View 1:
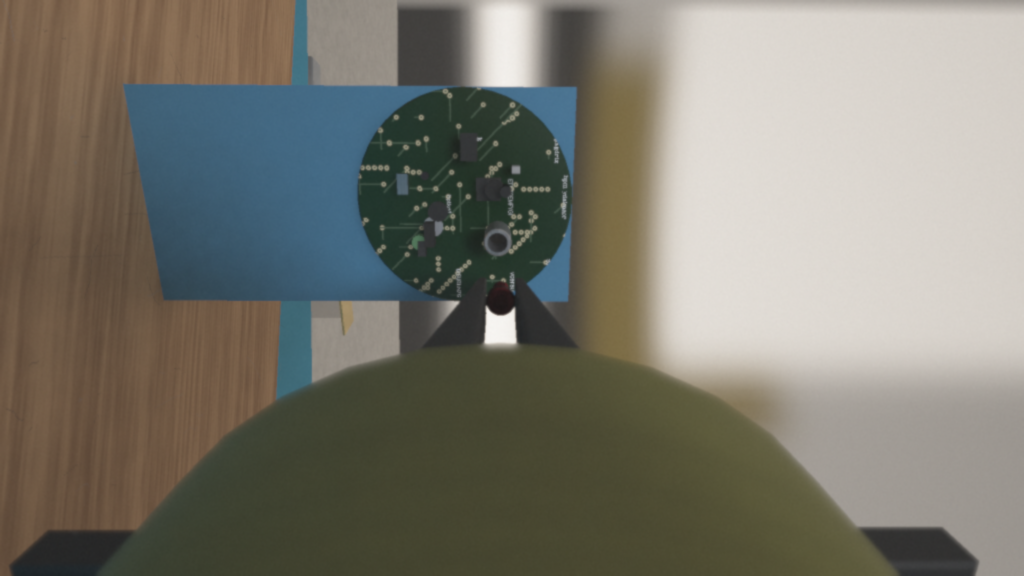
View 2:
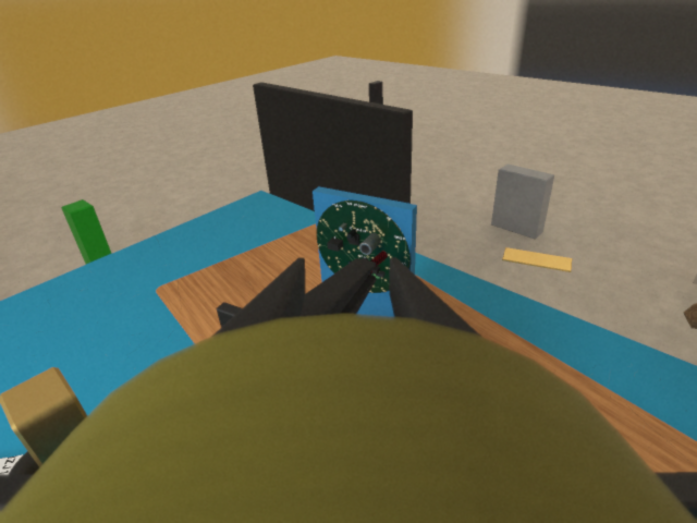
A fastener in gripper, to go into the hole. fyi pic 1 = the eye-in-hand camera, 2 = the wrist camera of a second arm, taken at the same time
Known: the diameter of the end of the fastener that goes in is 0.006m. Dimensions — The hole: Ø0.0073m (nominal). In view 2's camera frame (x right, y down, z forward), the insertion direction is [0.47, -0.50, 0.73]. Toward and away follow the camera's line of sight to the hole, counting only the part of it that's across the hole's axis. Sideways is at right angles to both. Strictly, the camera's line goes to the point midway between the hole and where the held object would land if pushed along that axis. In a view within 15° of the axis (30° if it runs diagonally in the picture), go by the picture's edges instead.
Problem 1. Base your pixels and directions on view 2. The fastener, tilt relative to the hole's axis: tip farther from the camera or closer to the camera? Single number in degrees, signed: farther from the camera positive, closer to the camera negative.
-5
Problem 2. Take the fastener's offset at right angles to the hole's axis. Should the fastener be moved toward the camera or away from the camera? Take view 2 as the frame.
away from the camera
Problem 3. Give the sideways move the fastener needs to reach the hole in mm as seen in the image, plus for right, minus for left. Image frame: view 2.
-12.8 mm
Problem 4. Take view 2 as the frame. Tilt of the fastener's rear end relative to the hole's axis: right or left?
left
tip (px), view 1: [500, 288]
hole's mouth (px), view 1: [497, 242]
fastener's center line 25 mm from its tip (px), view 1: [500, 301]
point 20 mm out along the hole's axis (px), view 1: [497, 256]
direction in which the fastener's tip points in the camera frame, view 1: [-0.01, -0.15, 0.99]
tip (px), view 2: [384, 254]
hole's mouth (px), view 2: [365, 249]
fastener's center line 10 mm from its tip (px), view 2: [376, 261]
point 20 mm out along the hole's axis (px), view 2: [352, 263]
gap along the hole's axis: 2.6 mm
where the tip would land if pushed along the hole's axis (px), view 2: [385, 252]
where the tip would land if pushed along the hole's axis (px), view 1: [500, 286]
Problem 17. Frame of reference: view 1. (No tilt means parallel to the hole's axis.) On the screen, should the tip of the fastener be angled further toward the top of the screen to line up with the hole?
Yes
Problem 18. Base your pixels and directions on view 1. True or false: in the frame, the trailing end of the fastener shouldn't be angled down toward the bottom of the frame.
False
